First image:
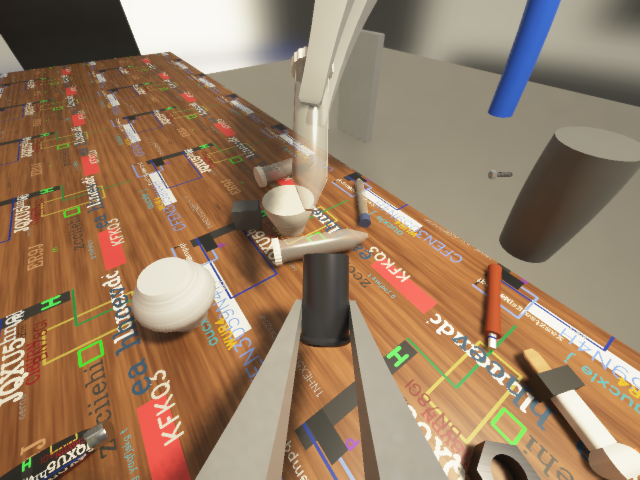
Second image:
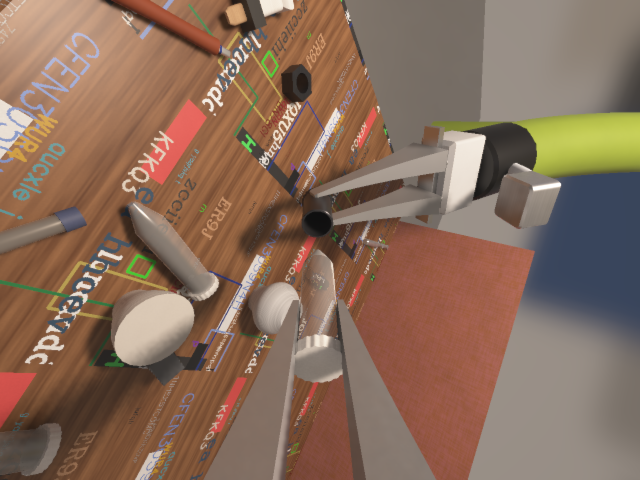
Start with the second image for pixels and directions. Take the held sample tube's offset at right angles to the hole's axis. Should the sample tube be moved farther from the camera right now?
No
